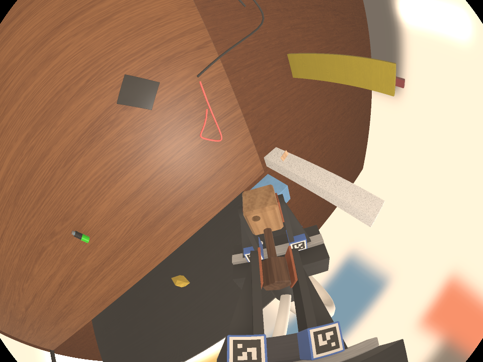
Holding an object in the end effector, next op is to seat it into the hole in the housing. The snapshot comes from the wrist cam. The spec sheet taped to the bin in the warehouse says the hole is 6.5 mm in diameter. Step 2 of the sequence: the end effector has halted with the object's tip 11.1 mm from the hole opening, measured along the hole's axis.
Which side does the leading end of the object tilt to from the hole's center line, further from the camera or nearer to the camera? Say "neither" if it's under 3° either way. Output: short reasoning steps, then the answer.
Leading end at (267, 230)
30 mm back along its center line: (274, 269)
If it were straight, that would be at (273, 269)
The difference has a component of 0.4 px further from the camera
At about 0.64 px/mm, that's 0.4 / 0.64 = 0.6 mm
Its tail end leans asin(0.6 / 30) = 1° that way, so its leading end points nearer to the camera
=> neither
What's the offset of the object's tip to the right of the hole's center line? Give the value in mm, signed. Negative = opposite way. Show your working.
Leading end at (267, 230), hole at (256, 218)
Gap along the axis ≈ 11.1 mm
Pushed straight in, it lands at (265, 218)
Its miss has a component of 9.4 px to the right
Scale that way ≈ 1.36 px/mm
Offset = 9.4 / 1.36 = 6.9 mm
=> 6.9
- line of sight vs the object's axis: 55°
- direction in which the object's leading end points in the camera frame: [-0.06, -0.62, 0.78]
